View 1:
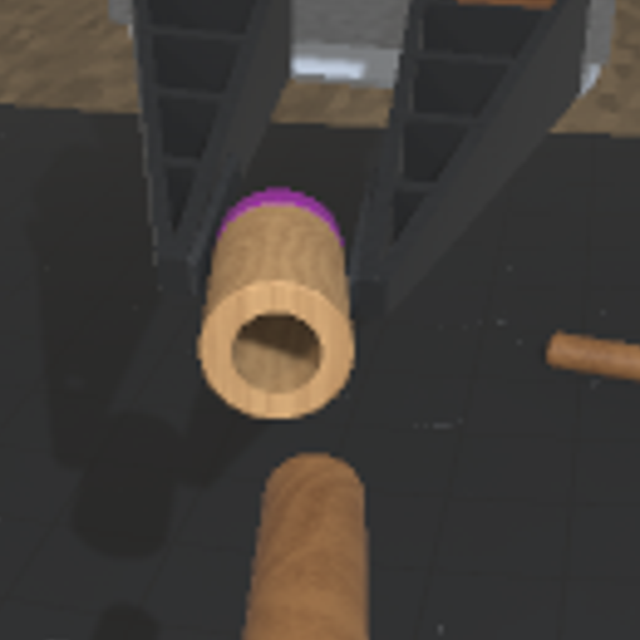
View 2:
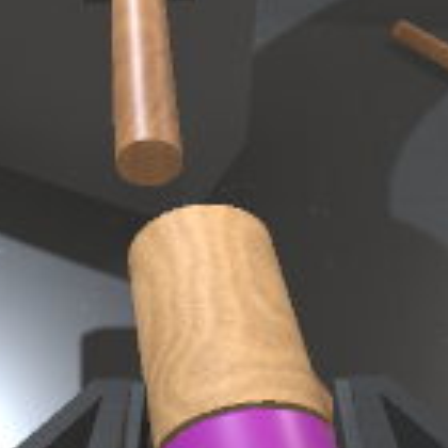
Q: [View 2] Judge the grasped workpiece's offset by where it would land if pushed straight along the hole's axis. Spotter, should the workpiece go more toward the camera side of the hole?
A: Yes
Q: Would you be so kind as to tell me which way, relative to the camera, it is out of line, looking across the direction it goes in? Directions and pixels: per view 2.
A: Away from the camera
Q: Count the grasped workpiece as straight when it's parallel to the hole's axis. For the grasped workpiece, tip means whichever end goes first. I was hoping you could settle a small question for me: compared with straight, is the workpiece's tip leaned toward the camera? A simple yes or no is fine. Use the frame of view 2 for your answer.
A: No
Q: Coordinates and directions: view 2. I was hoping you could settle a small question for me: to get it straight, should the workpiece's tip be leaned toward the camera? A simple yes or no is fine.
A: Yes
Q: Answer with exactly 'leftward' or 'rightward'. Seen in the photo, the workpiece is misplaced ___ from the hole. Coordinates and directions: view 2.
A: leftward
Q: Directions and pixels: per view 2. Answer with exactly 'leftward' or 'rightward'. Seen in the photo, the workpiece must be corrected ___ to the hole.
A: rightward
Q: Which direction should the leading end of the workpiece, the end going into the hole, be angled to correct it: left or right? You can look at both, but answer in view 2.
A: right
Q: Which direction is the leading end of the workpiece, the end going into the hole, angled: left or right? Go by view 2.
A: left
